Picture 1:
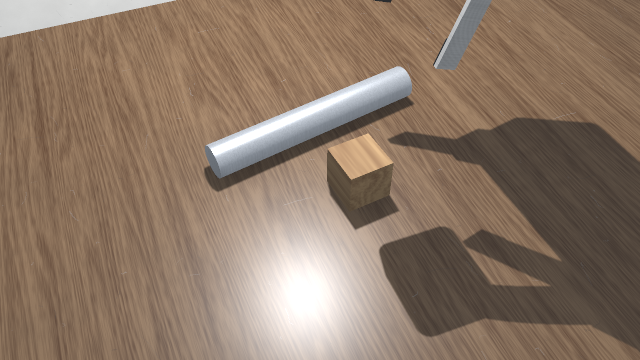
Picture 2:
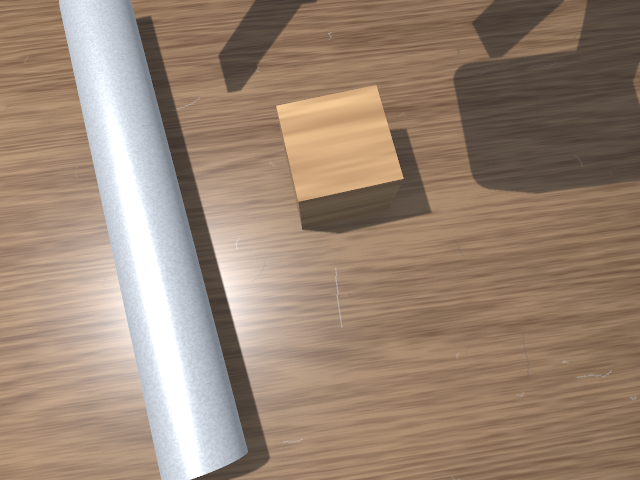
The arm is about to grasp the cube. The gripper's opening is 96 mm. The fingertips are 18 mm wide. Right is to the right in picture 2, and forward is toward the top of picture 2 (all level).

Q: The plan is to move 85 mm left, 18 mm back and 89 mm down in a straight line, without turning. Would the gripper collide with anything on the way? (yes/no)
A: no
